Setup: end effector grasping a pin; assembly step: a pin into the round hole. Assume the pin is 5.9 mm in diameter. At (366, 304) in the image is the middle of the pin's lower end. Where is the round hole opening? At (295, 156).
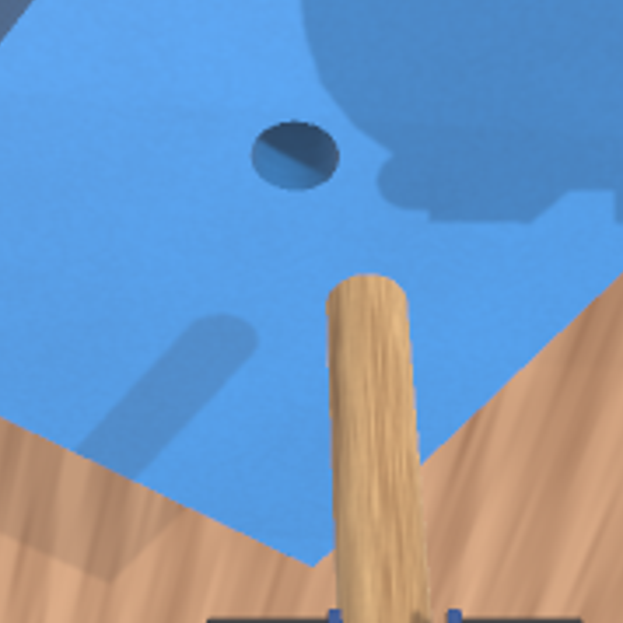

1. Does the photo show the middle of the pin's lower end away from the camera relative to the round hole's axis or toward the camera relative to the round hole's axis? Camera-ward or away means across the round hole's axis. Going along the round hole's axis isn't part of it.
away
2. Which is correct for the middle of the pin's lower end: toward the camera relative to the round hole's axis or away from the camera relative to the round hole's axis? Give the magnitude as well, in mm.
away, 3.3 mm
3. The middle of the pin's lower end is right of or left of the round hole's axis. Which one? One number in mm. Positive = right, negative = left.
5.6
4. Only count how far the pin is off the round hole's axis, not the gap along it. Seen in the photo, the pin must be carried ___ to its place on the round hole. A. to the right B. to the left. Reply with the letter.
B
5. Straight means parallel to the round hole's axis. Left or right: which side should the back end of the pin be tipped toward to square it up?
Left
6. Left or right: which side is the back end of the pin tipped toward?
Right
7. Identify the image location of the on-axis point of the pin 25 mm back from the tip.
(381, 571)
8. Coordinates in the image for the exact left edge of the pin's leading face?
(326, 304)
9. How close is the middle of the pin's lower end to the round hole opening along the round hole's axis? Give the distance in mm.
12.9 mm
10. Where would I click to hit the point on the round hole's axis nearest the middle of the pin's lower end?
(289, 268)
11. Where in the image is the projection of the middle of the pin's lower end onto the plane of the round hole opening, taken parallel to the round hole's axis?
(367, 191)
